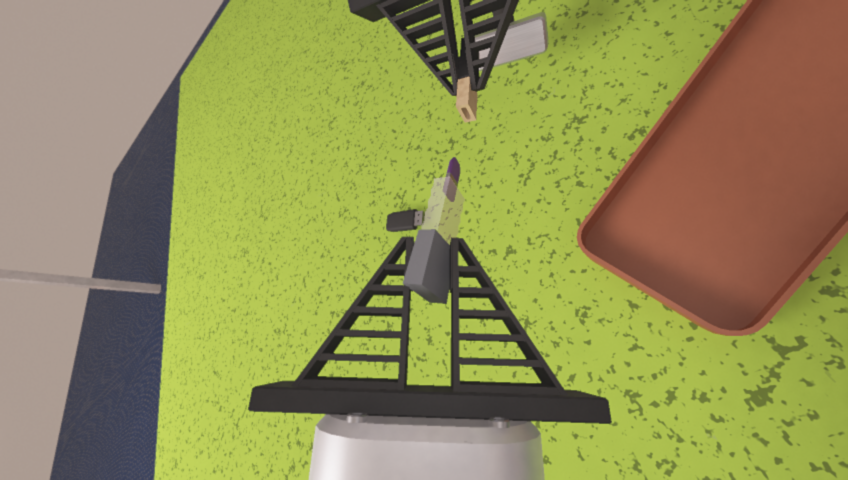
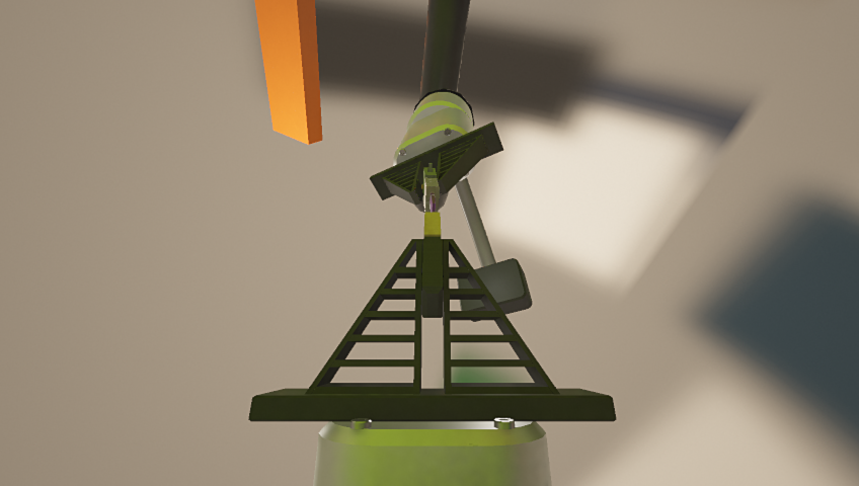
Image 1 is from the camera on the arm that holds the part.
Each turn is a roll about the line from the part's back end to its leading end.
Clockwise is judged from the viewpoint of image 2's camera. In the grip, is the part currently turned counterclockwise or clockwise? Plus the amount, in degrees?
Clockwise, 27°
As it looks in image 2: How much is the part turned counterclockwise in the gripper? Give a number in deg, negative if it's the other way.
-27
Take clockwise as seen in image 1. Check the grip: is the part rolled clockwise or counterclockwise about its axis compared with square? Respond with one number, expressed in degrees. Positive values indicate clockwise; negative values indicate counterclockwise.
-27
